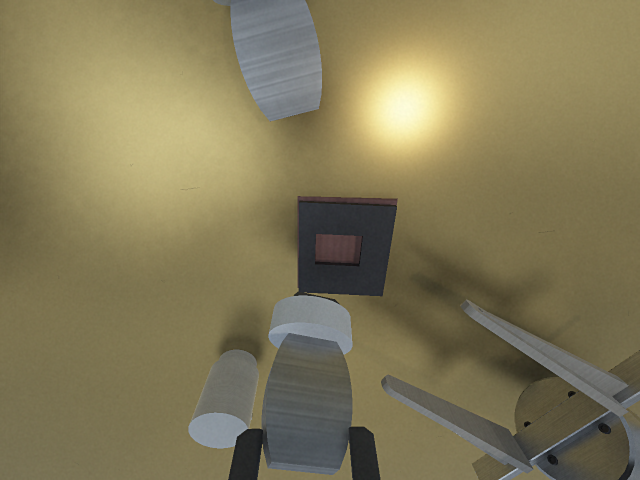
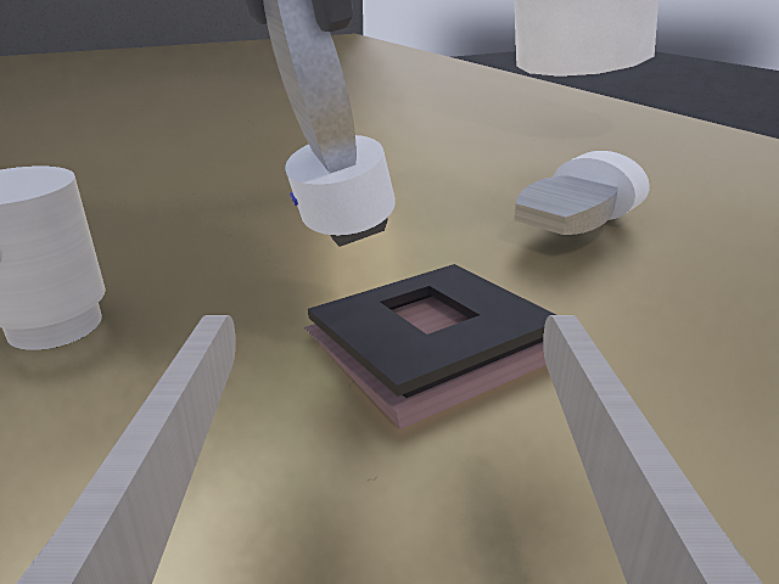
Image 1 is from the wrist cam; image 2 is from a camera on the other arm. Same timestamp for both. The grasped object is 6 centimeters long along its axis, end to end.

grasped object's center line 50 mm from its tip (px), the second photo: (296, 30)
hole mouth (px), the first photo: (338, 250)
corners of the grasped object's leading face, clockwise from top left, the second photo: (324, 222), (365, 207), (384, 230), (339, 247)
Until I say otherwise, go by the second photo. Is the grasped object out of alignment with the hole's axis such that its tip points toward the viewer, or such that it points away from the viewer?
away
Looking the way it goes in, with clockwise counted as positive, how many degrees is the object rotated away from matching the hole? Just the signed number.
+14
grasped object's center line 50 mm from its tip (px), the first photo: (305, 428)
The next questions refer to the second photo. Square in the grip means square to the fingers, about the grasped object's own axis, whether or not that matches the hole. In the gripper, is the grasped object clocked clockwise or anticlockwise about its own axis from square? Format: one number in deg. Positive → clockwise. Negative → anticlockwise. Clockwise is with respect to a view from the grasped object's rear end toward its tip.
16
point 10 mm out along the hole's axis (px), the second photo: (427, 275)
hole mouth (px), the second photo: (428, 308)
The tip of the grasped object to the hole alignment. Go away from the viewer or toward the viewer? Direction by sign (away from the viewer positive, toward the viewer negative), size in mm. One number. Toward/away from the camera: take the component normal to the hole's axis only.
-1.5
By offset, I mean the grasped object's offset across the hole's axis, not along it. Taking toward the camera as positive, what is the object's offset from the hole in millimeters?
-1.5 mm
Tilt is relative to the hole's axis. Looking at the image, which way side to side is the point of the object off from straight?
Right
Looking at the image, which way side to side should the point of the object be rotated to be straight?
Left
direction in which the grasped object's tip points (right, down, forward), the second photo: [0.22, 0.82, 0.53]
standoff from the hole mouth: 24.9 mm
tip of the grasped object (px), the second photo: (353, 226)
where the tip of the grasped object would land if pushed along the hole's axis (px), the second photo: (359, 309)
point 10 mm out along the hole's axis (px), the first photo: (338, 259)
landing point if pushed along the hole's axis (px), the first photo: (315, 275)
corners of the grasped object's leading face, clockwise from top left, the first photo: (298, 291), (335, 299), (327, 315), (292, 308)
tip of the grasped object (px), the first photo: (313, 303)
